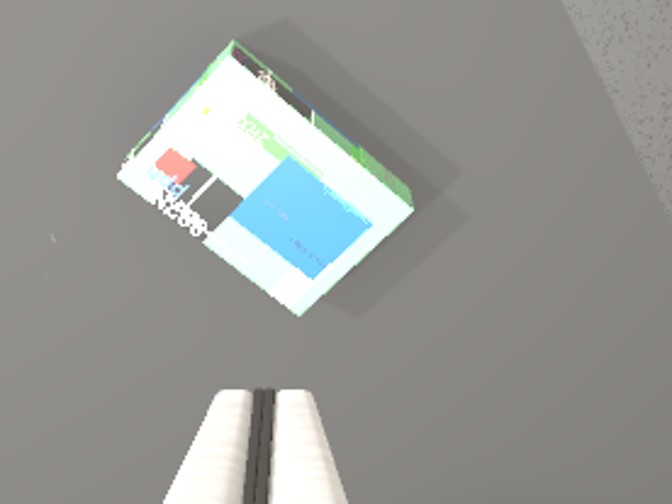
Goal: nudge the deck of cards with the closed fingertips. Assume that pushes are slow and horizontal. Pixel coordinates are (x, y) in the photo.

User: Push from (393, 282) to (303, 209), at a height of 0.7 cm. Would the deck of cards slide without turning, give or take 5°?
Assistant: Yes.
